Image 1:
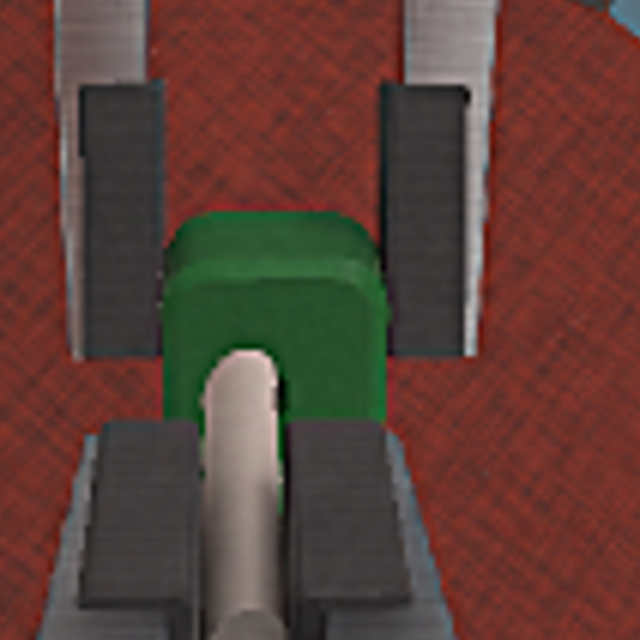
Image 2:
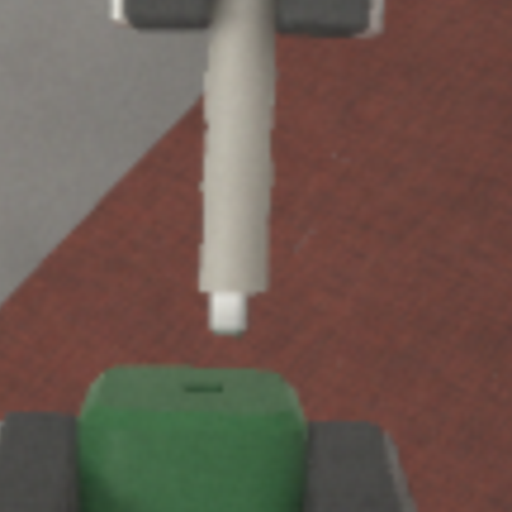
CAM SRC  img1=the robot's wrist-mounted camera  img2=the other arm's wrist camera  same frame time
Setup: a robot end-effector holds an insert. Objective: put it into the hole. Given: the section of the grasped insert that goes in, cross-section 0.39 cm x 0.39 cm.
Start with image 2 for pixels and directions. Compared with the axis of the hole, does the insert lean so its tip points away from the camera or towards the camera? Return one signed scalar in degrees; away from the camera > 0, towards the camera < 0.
0.0

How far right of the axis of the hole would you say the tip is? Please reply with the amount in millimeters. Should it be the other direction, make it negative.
3

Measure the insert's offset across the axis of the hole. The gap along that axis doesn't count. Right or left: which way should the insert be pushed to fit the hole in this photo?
It should be pushed to the left.

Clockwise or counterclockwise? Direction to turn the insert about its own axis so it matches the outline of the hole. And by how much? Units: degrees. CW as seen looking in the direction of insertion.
Unclear from this view: probably between 8.0° clockwise and 34.0° counterclockwise. A closer look or another angle would help.

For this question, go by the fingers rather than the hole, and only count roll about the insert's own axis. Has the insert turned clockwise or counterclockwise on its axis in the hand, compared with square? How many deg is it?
Unclear from this view: somewhere between 29.0° clockwise and 13.0° counterclockwise. A closer look or another angle would help.

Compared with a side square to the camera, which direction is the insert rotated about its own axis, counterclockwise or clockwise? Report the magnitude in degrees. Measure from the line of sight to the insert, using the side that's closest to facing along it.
Can't tell exactly from this view: probably between 27.0° clockwise and 32.0° counterclockwise. A closer look or another angle would help.

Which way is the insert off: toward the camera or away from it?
Toward the camera, 5 mm.

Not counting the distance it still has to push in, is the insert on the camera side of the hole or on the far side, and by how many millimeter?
On the camera side, 5 mm.
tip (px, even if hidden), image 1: (239, 373)
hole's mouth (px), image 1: (265, 396)
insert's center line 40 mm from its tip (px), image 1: (243, 573)
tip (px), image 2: (231, 333)
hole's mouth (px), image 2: (202, 388)
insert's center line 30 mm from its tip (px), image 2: (243, 38)
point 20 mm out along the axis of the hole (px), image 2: (209, 200)
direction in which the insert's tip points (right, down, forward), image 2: [-0.05, 0.99, 0.16]
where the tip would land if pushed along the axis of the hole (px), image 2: (229, 399)
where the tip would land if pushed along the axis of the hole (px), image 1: (239, 347)
